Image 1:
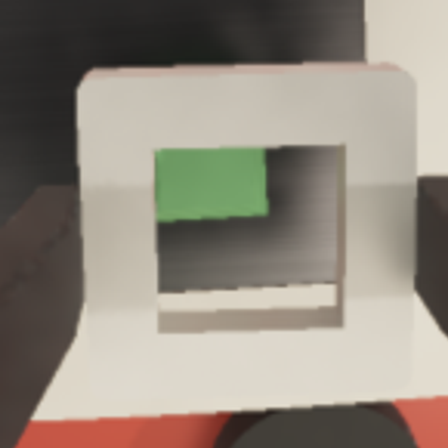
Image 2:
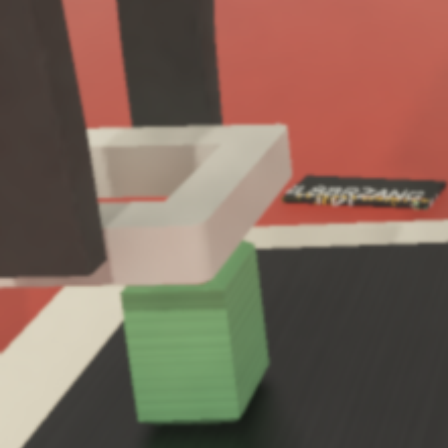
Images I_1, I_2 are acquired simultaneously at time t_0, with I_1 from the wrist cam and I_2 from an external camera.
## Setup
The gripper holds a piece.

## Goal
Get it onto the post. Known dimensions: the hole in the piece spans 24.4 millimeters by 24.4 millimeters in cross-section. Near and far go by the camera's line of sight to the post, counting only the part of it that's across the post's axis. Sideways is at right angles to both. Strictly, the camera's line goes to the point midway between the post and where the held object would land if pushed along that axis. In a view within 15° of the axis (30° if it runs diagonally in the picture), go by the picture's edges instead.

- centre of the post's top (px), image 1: [204, 162]
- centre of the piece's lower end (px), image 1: [246, 222]
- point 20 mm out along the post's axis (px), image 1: [207, 193]
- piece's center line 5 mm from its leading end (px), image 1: [248, 232]
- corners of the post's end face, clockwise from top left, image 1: [154, 118], [248, 112], [253, 205], [160, 210]
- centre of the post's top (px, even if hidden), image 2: [188, 256]
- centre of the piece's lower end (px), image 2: [129, 226]
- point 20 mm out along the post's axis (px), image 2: [174, 148]
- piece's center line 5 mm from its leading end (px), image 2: [125, 198]
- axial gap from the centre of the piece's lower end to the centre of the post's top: 8 mm
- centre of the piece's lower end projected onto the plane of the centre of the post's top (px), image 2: [136, 272]
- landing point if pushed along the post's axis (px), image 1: [243, 208]
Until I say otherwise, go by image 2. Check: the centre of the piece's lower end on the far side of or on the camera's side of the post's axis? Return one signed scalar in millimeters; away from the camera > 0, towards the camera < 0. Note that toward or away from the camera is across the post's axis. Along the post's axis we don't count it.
-2
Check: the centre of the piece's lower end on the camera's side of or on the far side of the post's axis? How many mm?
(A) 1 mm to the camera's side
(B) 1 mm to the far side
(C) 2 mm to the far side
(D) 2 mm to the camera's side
D
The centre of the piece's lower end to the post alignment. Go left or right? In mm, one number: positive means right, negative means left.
+8
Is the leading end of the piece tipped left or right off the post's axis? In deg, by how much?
0 degrees
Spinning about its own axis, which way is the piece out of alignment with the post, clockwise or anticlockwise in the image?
It's out clockwise.
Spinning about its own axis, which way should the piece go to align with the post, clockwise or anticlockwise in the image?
It should go anticlockwise.
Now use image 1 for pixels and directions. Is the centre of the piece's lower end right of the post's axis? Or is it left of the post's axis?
right
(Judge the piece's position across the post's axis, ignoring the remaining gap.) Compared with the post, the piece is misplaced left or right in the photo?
Right
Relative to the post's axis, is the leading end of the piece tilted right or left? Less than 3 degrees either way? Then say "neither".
neither
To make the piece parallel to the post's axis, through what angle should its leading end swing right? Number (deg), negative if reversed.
0
